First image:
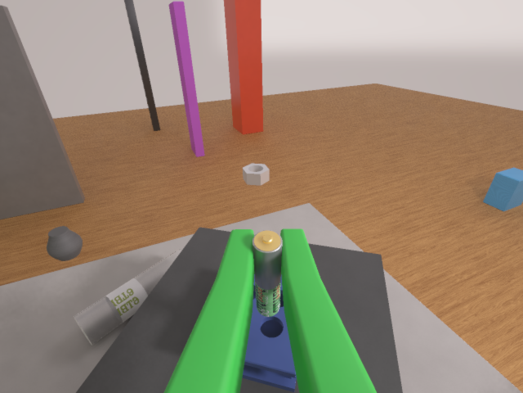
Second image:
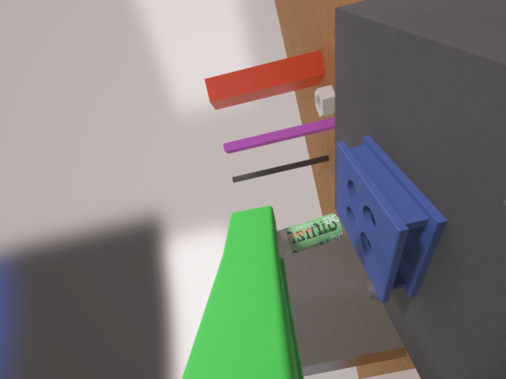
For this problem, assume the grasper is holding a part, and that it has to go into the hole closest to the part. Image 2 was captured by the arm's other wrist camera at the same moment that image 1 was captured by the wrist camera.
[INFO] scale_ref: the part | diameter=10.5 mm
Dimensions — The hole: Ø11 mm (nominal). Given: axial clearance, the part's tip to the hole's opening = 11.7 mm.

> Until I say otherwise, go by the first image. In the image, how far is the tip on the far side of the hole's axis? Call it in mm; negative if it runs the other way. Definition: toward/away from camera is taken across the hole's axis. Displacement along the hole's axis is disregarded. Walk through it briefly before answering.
The first image: tip at (268, 305), hole at (271, 326)
The second image: tip at (337, 225), hole at (369, 219)
Let g be the gap along the axis, d the offset away from the first image's camera, and s the offset to the right in the first image
s ≈ -1.6 mm
In the first image it looks 8.4 mm out along the axis: 0.56 g + 0.83 d + 0.01 s = 8.4
In the second image it looks 12.0 mm out along the axis: 0.95 g + 0.26 d - 0.2 s = 12.0
Solving: g = 11.7 mm, d = 2.3 mm
=> 2.3

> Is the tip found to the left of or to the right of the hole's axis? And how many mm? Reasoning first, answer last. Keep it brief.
Tip at (268, 305), hole at (271, 326)
Gap along the axis ≈ 11.7 mm
Pushed straight in, it lands at (268, 322)
Its miss has a component of 3.3 px to the left
Scale that way ≈ 2.13 px/mm
Offset = 3.3 / 2.13 = 1.5 mm
=> left, 1.5 mm

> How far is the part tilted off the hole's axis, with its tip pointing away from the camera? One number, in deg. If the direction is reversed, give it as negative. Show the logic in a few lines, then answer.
If it were straight, the part would be seen about 38° from end-on
It's seen about 29° from end-on
Its back end leans 38 - 29 = 9° nearer to the camera, so its tip points further from the camera
=> 9
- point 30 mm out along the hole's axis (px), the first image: (271, 281)
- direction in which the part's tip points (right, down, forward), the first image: [0.02, 0.77, 0.63]
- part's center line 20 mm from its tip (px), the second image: (290, 240)
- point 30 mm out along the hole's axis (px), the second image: (293, 235)
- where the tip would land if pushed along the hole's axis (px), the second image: (366, 219)

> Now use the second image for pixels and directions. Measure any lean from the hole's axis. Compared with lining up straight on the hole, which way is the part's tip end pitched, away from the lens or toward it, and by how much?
Away from the lens, 7°

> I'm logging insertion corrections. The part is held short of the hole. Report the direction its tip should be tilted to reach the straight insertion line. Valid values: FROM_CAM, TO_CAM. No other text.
TO_CAM
